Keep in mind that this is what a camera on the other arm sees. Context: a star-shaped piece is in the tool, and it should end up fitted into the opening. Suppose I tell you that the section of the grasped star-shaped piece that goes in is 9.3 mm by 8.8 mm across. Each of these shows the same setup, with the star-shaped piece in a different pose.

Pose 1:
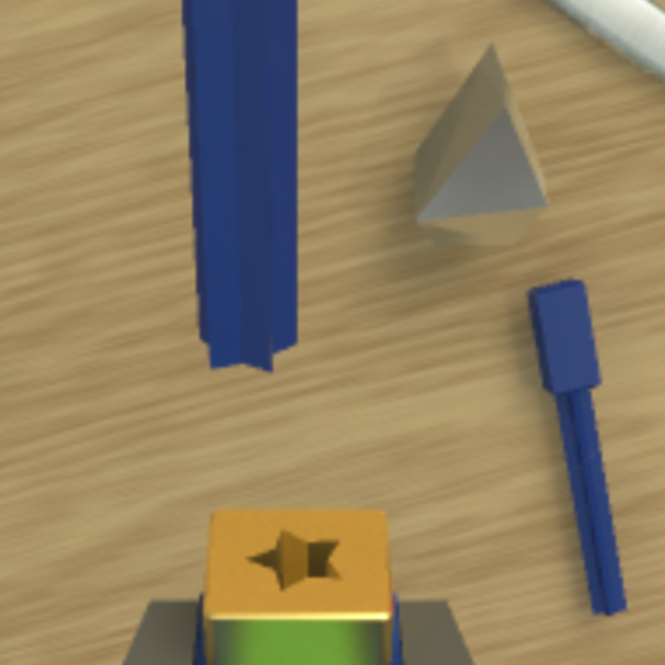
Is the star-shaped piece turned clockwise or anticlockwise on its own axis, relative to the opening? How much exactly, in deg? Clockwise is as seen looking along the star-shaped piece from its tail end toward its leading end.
24° clockwise

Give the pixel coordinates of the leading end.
[246, 349]

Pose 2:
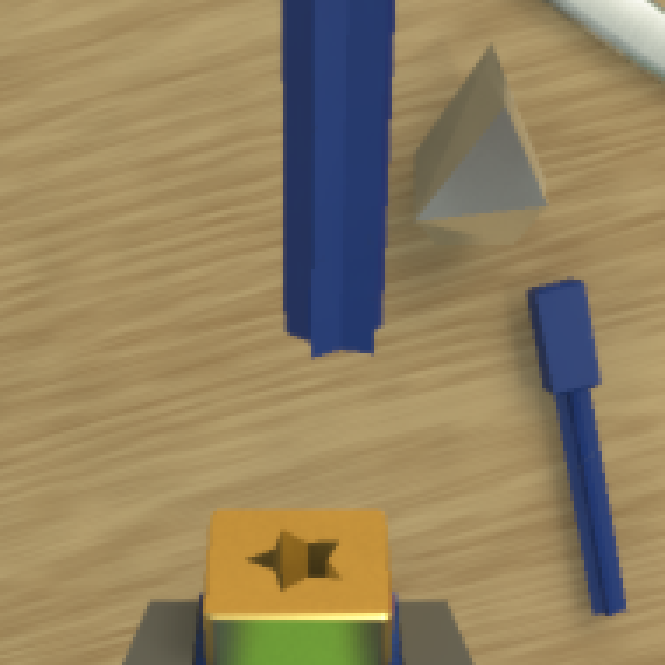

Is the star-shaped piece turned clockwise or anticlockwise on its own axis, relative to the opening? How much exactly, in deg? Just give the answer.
10° clockwise

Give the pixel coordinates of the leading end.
[336, 336]

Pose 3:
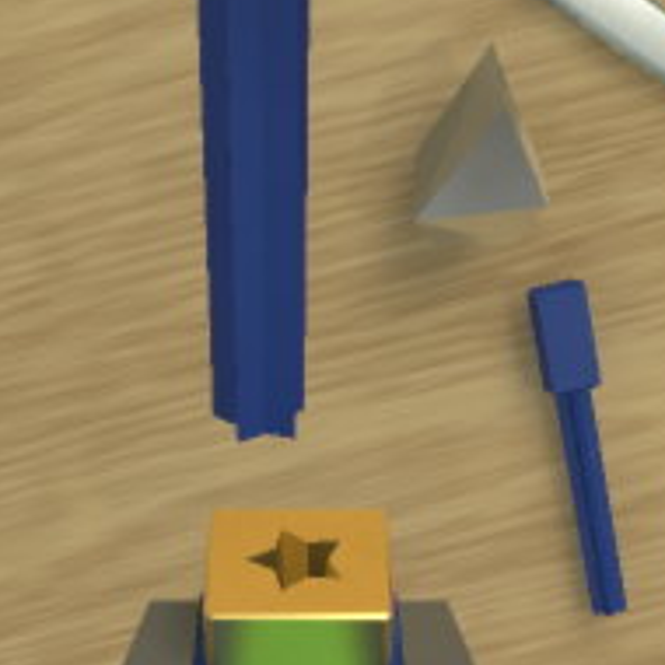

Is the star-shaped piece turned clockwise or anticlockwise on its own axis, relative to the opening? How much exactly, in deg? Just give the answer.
9° clockwise

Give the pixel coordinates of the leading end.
[260, 419]

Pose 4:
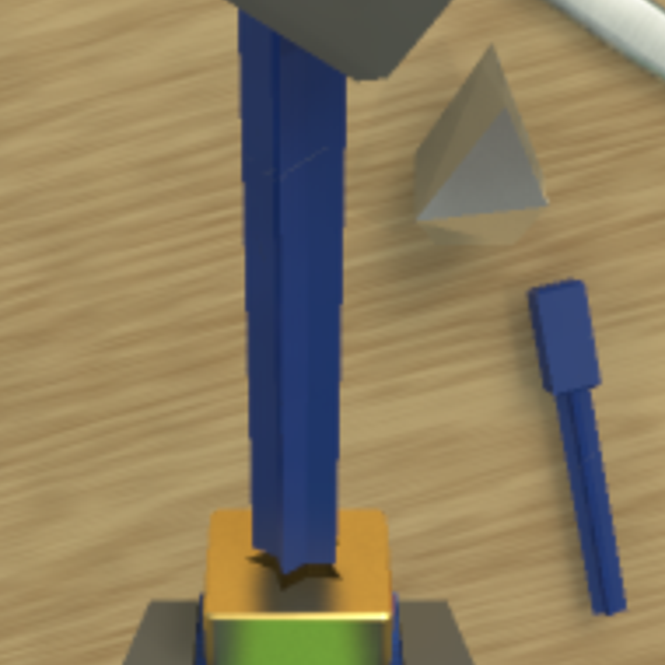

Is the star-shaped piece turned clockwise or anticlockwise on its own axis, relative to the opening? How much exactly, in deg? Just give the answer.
0°

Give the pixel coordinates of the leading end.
[298, 547]

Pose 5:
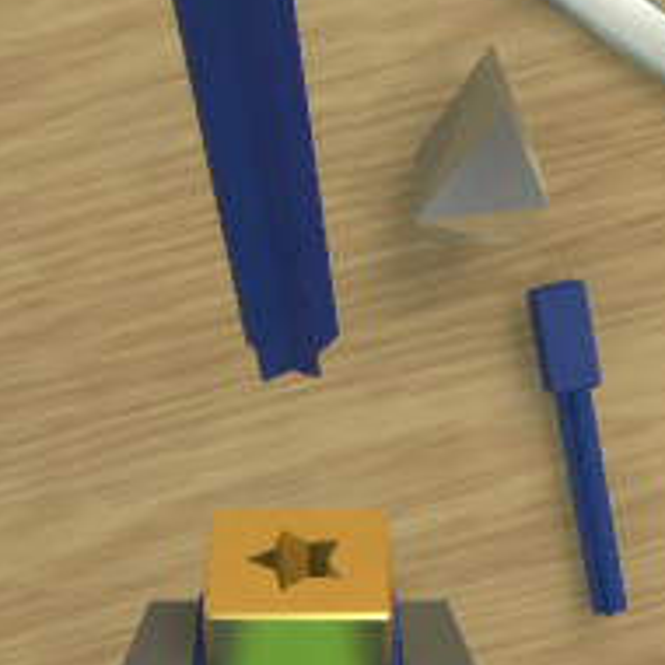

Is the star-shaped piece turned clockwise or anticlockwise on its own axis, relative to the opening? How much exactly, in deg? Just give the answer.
20° clockwise

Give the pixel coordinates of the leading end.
[292, 350]

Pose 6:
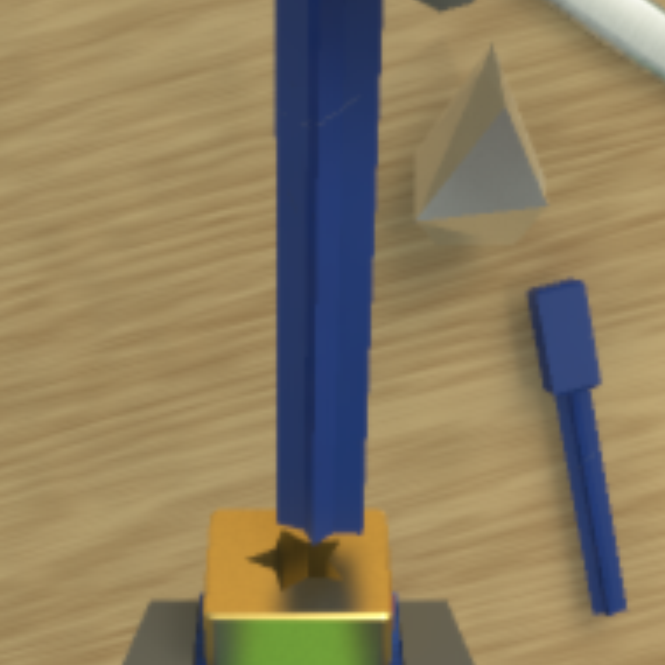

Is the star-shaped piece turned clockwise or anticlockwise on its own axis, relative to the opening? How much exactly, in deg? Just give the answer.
5° anticlockwise

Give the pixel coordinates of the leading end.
[322, 522]

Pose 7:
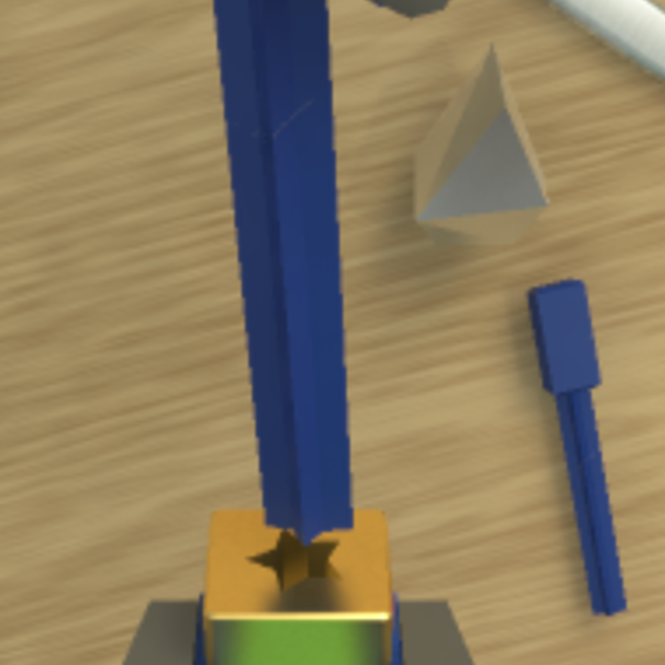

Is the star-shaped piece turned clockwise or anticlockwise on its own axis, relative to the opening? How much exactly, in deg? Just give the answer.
10° anticlockwise

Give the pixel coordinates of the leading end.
[311, 519]
